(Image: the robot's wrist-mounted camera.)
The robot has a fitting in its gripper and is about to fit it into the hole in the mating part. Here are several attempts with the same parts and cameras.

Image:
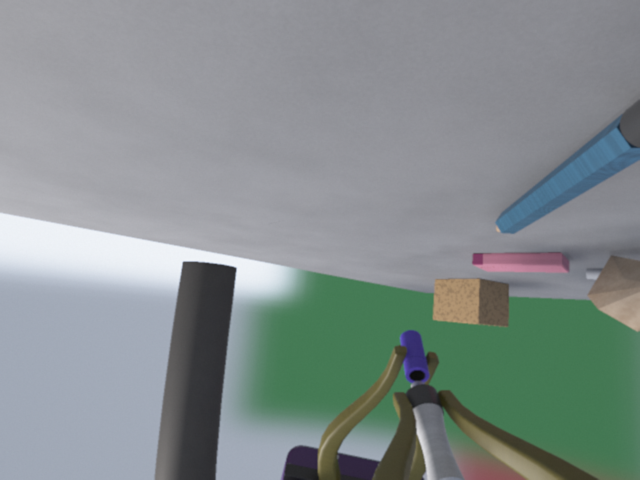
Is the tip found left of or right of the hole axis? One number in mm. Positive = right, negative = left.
-0.5
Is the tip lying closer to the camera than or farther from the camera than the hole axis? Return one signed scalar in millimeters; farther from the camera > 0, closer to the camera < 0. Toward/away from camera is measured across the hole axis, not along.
+2.7
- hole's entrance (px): (417, 375)

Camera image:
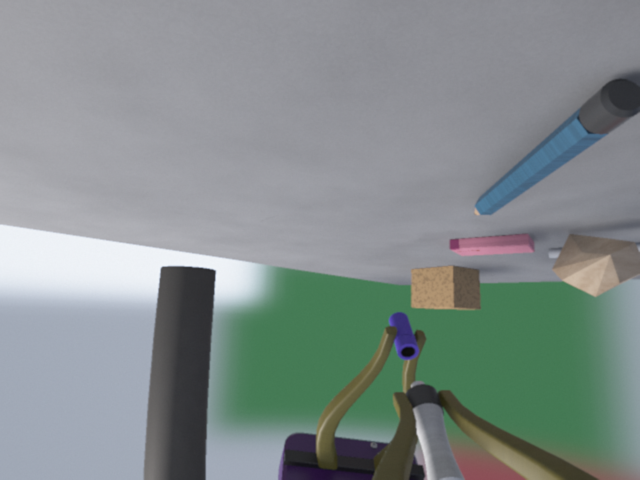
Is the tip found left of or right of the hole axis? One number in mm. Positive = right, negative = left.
0.0
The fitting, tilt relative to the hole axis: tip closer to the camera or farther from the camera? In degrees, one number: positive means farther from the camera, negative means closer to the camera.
0.0
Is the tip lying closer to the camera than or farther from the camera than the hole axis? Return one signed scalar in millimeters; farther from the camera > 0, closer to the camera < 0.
0.0
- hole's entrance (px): (408, 351)

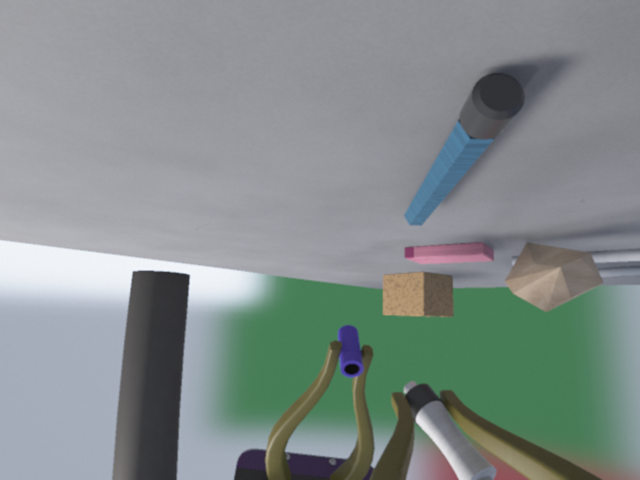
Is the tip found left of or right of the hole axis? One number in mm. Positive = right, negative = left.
+27.0
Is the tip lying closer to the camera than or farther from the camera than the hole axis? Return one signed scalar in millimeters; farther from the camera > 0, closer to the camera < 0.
+8.1
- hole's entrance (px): (351, 369)

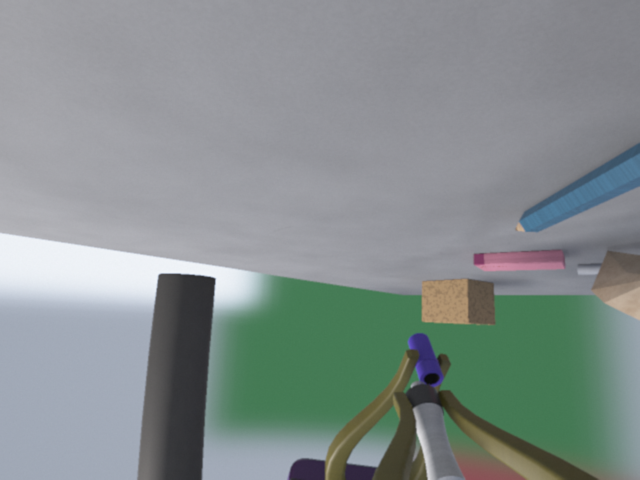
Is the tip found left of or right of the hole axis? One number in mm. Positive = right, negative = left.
-7.5
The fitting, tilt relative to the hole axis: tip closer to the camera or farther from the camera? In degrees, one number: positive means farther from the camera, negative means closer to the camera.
0.0
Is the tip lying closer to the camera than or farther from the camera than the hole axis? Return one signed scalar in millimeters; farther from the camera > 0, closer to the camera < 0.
+0.1
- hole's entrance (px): (431, 378)

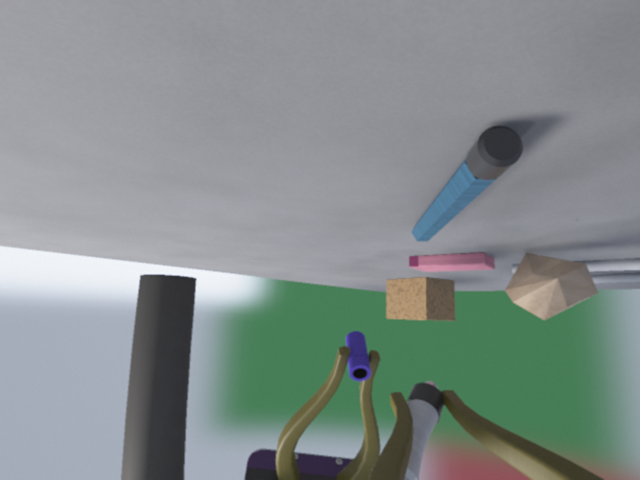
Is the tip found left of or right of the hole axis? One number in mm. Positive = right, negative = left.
+34.2
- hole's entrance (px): (360, 373)

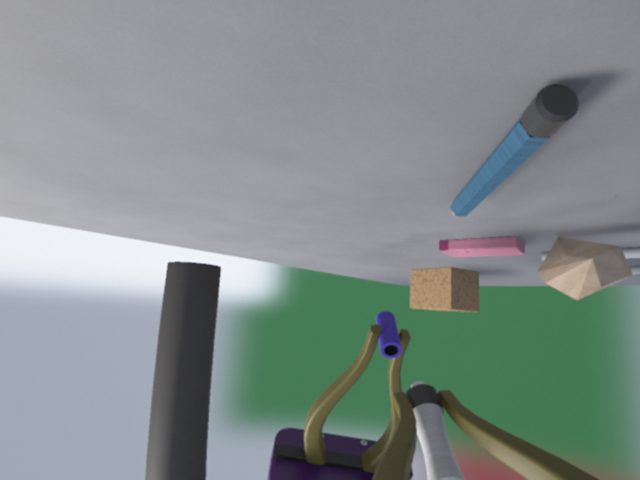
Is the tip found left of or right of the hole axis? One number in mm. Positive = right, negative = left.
+9.9
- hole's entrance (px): (391, 350)
